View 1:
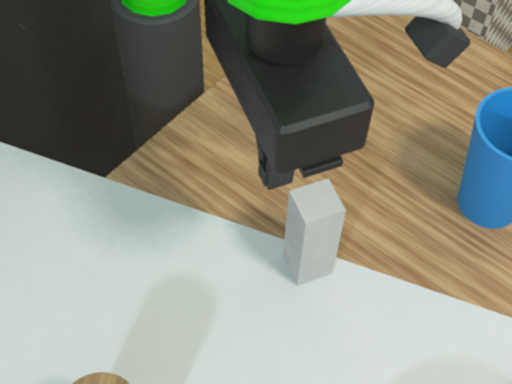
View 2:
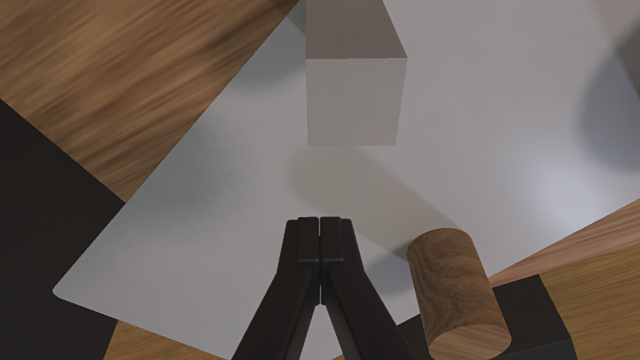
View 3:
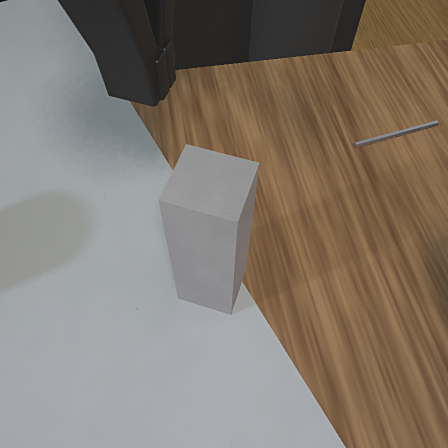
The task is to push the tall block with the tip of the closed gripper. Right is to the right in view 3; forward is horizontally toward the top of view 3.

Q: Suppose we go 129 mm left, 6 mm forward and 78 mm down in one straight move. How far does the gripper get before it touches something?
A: All the way
